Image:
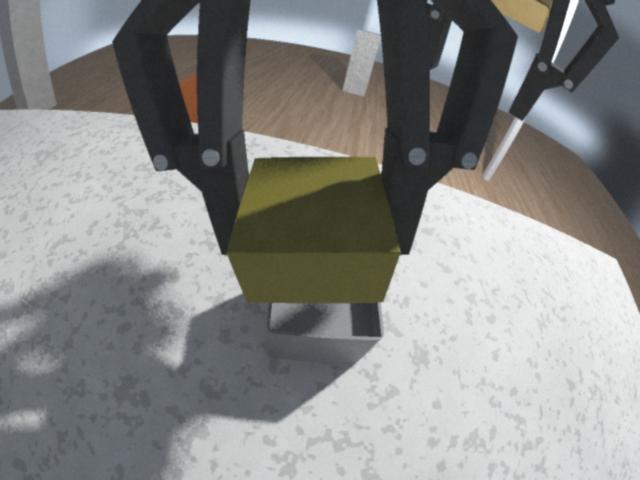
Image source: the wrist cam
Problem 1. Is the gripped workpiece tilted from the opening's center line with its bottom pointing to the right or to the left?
right
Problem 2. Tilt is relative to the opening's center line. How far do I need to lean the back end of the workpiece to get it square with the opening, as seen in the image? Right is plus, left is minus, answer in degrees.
10°
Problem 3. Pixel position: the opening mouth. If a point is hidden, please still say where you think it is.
(327, 286)
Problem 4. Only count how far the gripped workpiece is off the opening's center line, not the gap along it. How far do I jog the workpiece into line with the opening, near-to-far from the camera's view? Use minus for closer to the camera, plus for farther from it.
+2.3 mm
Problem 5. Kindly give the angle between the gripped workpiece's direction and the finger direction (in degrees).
14°
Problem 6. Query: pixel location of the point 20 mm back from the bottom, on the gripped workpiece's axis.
(314, 206)
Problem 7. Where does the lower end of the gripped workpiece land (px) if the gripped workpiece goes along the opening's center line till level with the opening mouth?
(306, 284)
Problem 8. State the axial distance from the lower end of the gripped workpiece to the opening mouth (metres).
0.0223 m
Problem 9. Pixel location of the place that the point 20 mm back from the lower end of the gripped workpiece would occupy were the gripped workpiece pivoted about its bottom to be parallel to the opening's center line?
(327, 207)
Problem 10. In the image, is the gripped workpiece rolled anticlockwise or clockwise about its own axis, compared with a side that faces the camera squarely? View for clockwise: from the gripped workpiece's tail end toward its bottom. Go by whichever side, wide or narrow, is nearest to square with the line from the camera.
clockwise
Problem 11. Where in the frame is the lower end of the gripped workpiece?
(315, 250)
